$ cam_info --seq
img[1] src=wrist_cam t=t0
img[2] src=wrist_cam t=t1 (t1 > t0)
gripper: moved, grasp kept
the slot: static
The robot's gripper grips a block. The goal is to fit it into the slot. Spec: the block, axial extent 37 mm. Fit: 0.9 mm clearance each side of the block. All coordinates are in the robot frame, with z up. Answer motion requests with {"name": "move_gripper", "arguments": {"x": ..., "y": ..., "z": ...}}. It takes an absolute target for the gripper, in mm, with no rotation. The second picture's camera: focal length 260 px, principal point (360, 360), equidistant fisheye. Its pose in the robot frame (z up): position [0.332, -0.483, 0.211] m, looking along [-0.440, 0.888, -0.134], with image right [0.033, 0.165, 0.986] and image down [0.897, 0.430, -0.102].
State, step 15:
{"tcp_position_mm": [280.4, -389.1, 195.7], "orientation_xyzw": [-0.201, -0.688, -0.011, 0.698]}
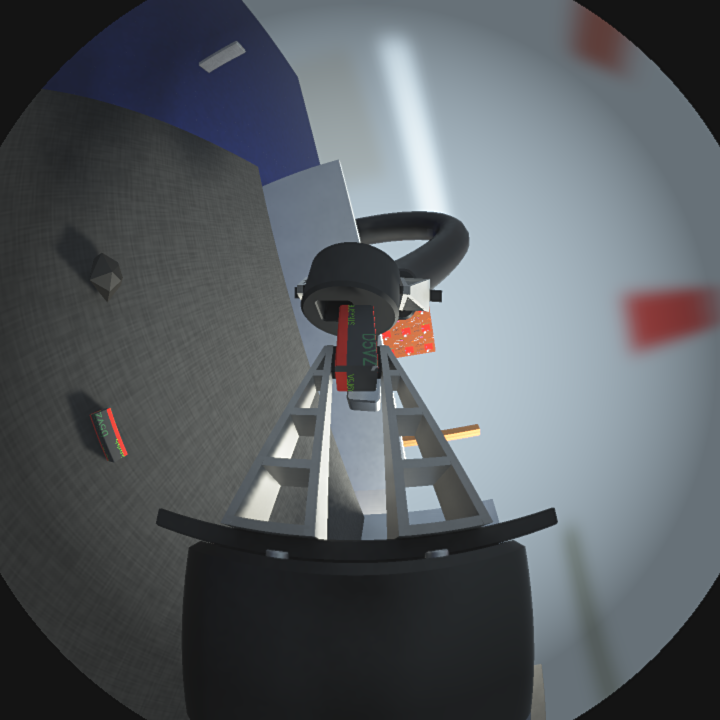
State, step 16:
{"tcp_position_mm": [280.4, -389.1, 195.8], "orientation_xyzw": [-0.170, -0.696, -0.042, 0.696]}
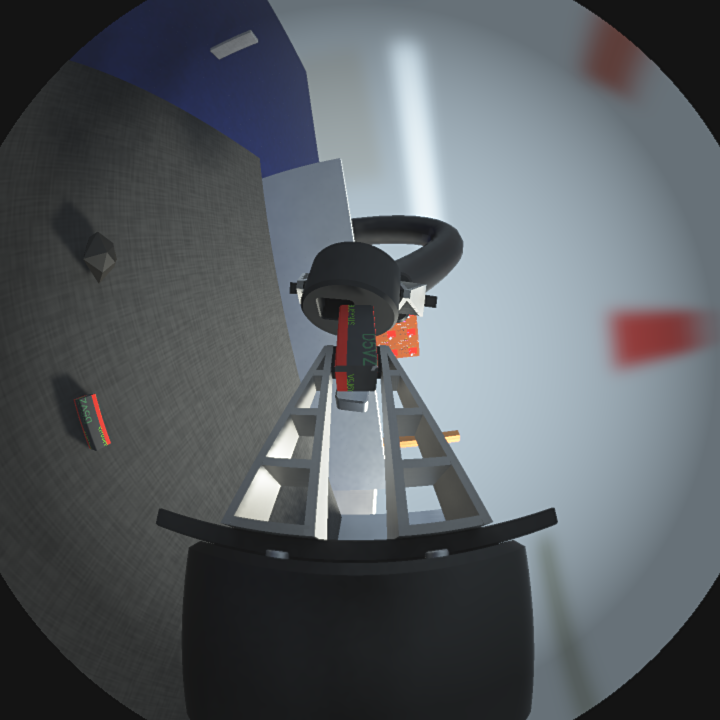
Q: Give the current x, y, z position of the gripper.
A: [280.4, -389.1, 195.8]
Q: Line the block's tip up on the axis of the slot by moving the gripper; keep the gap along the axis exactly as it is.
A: {"name": "move_gripper", "arguments": {"x": 278.6, "y": -389.1, "z": 185.1}}
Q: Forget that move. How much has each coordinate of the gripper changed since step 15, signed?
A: [0.0, 0.0, 0.1]
